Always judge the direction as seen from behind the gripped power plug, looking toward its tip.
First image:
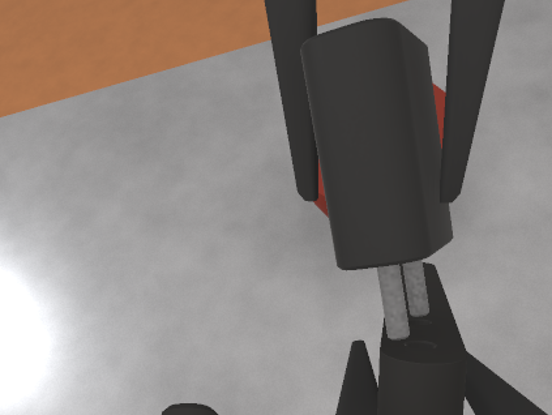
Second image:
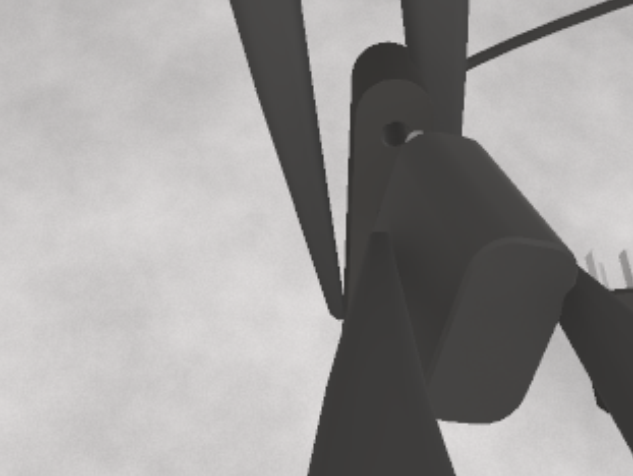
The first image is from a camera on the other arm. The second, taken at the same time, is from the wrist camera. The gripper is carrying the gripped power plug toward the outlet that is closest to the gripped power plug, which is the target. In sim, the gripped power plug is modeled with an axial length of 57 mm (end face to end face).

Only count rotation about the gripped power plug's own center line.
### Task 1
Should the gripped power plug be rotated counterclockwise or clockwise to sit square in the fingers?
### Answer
counterclockwise

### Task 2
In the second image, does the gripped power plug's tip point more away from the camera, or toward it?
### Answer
away

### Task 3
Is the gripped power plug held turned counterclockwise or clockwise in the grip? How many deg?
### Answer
clockwise, 14°
